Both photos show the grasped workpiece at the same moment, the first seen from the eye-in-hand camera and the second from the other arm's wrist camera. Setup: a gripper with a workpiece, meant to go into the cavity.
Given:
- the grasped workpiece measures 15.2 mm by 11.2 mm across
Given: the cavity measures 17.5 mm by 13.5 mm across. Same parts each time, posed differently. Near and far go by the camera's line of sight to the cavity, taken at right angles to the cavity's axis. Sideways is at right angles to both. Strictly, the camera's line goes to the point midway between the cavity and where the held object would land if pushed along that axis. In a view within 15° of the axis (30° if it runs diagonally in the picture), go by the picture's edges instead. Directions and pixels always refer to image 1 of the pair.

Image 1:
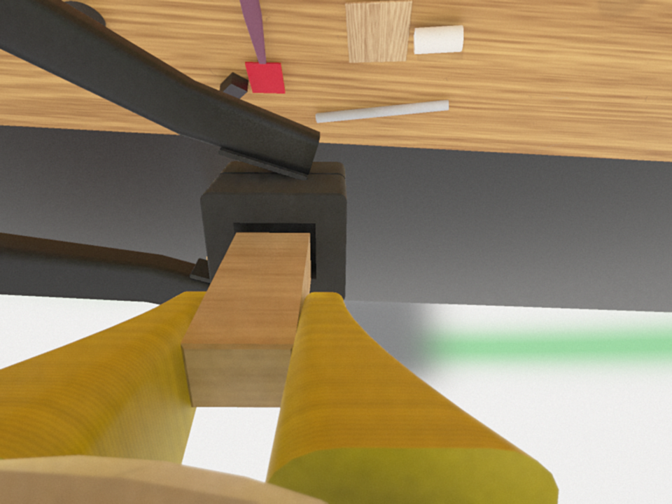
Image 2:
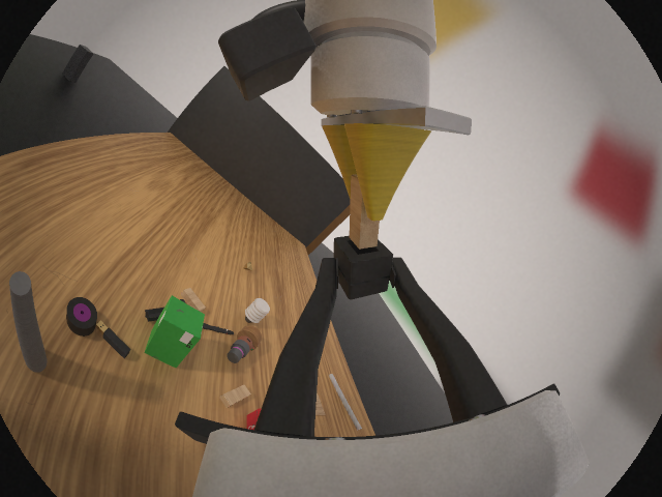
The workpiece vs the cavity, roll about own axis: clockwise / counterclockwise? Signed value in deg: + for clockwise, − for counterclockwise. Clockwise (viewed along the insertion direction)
0
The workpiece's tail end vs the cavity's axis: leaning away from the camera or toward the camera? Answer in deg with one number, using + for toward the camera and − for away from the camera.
0
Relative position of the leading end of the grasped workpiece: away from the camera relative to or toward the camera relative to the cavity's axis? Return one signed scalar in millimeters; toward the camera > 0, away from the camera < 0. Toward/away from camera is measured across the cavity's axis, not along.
0
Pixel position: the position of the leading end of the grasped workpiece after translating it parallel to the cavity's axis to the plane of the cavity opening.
(276, 251)
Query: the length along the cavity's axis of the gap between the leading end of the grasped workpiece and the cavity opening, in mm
2 mm

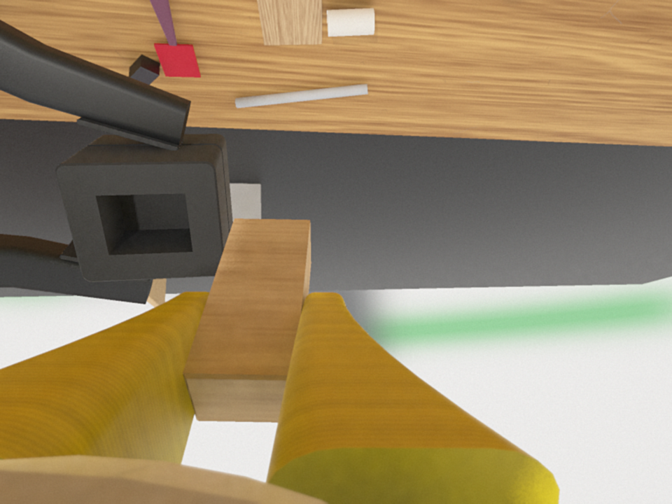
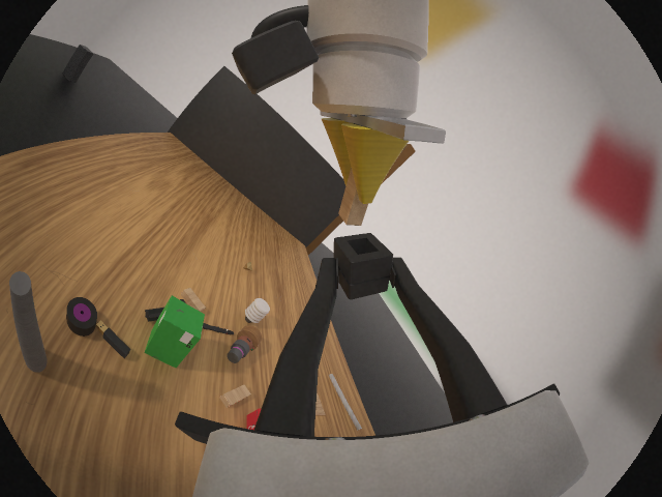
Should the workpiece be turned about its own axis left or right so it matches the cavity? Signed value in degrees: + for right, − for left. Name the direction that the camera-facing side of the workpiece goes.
1
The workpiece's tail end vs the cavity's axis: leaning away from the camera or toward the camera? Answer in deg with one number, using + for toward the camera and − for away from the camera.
-13
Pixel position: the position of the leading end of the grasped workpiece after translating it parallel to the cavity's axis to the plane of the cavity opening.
(274, 229)
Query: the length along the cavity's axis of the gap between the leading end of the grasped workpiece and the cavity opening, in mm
6 mm

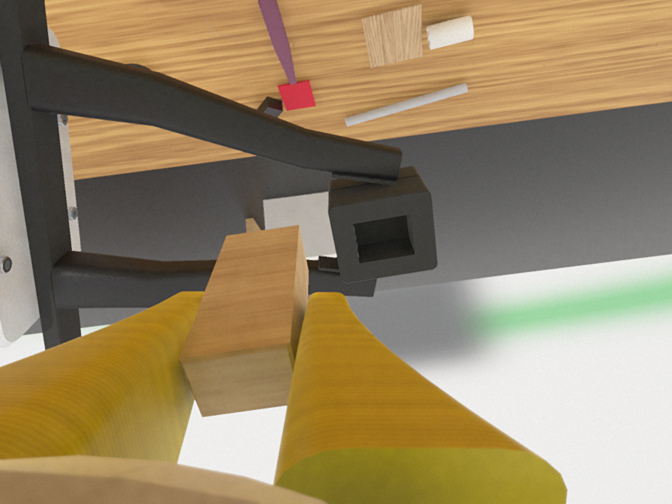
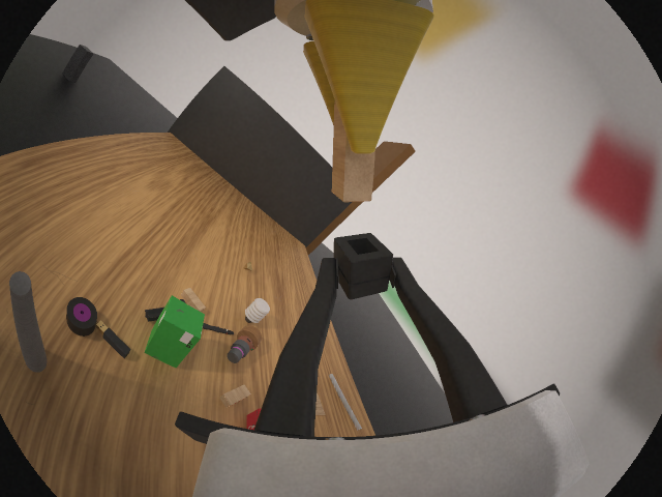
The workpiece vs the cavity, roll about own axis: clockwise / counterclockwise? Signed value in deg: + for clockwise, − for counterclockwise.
2
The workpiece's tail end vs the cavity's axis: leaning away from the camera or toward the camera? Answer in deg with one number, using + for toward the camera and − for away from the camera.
-2
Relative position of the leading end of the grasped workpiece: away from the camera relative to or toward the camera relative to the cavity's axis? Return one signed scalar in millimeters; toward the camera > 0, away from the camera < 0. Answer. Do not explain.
15
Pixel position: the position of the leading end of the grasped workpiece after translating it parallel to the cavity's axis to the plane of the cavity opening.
(285, 193)
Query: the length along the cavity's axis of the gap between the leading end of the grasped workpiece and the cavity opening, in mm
39 mm

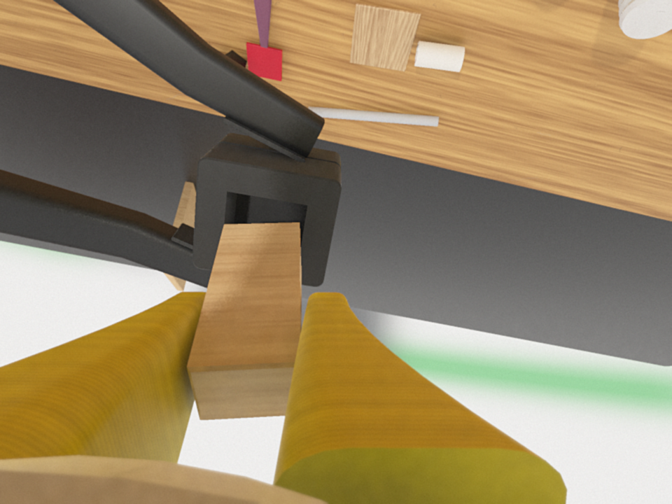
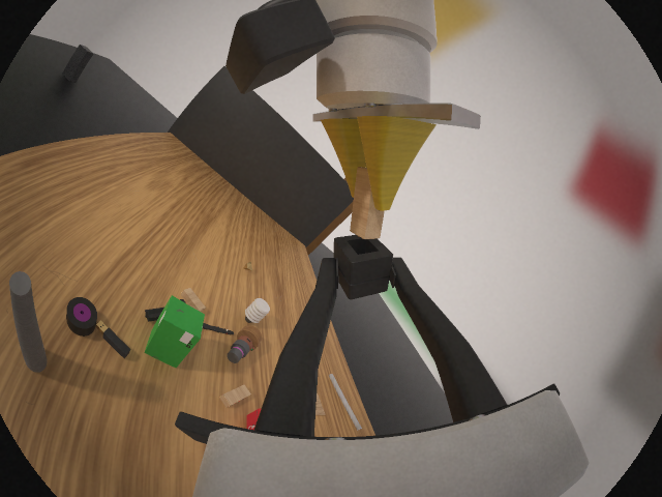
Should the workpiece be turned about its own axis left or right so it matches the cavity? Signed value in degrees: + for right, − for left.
10
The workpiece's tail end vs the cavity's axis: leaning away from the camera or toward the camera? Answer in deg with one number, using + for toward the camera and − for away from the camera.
-6
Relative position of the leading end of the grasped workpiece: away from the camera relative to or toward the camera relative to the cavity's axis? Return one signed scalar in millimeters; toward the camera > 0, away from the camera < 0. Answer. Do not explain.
-1
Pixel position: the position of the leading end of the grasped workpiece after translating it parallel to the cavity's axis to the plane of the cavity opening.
(268, 233)
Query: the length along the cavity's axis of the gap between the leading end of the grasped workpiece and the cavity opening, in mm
6 mm

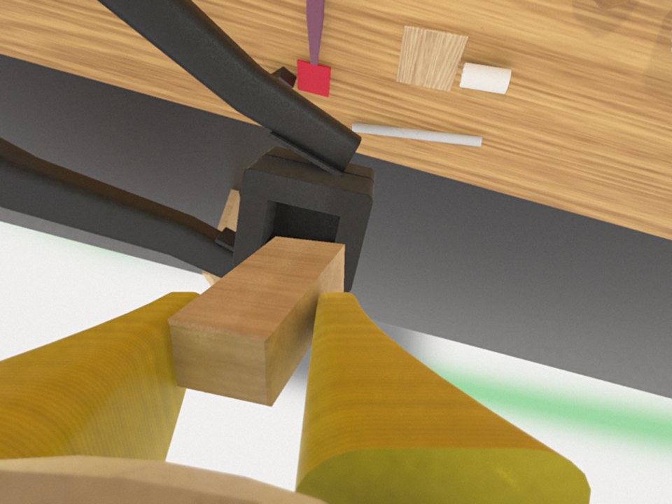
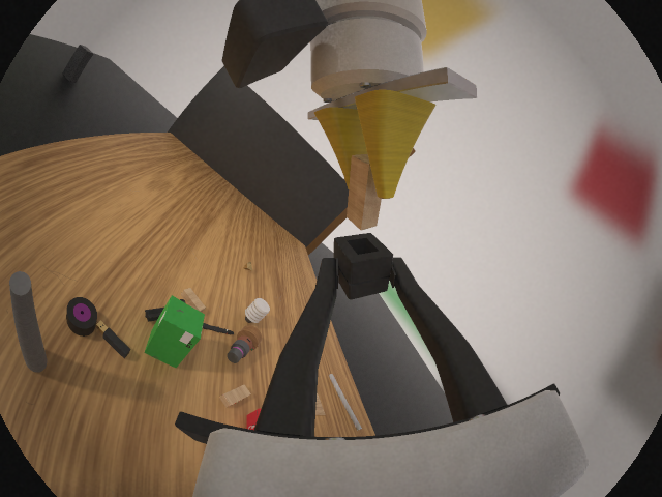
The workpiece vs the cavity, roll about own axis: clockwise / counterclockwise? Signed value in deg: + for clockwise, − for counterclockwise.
-11
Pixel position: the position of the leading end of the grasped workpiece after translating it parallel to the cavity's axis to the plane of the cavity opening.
(318, 241)
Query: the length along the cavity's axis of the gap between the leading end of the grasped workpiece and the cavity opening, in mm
13 mm
